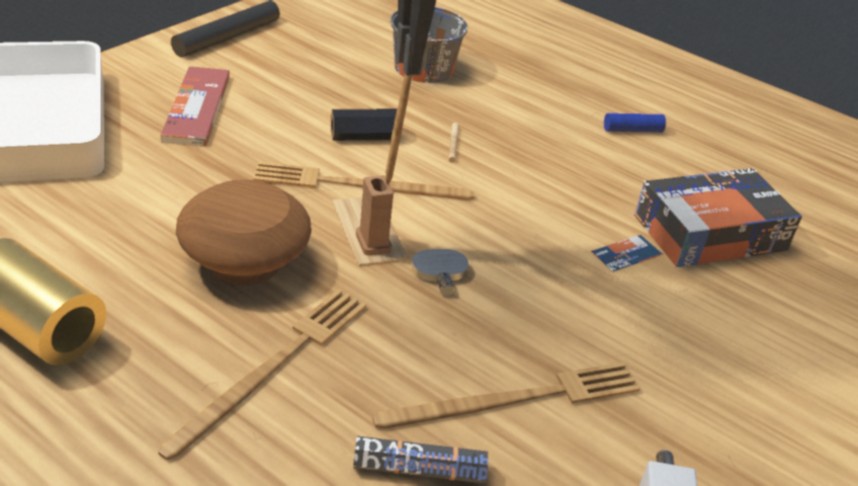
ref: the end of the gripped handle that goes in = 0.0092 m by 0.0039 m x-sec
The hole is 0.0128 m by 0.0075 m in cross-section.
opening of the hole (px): (378,184)
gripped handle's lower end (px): (387,181)
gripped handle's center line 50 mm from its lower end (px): (403,98)
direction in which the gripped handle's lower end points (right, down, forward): [-0.19, 0.82, 0.54]
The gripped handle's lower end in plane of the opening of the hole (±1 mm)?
yes
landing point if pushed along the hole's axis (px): (387,182)
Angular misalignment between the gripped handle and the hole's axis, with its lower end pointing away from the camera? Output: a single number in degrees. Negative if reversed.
-5
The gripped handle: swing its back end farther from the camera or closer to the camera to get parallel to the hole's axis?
closer
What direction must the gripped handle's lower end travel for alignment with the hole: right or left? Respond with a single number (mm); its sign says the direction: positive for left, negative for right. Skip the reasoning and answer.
+5
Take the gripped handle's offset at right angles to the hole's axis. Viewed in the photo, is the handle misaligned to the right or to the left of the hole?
Right
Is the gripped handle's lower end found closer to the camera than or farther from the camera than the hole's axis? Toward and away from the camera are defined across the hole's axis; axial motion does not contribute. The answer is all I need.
farther
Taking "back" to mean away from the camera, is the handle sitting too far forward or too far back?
too far back
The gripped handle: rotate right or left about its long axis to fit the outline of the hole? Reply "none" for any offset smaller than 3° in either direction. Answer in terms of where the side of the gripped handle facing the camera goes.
right
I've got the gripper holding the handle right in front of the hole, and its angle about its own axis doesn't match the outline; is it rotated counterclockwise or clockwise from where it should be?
It's rotated 14° clockwise from where it should be.
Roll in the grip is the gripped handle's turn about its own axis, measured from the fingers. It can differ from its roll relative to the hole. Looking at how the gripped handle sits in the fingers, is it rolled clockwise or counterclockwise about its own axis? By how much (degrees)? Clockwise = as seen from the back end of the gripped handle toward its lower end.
clockwise, 14°
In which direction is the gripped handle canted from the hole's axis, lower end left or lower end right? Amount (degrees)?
left, 5°
